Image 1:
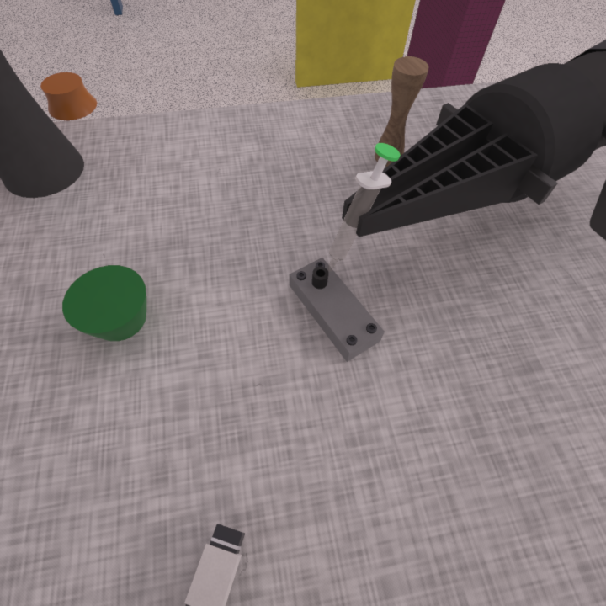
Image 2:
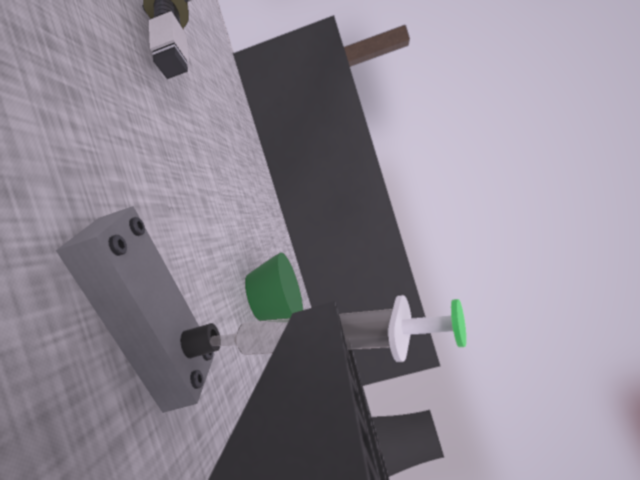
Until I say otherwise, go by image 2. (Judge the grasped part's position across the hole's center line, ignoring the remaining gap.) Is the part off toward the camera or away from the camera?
toward the camera
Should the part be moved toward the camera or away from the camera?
away from the camera
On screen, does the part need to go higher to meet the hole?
Yes
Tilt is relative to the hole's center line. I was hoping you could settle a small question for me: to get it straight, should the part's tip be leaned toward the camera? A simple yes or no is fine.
Yes
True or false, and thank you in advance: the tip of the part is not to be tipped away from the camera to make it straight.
True
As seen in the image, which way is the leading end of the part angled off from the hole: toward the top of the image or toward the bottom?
top
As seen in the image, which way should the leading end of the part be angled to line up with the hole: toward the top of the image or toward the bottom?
bottom
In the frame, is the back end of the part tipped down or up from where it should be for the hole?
down
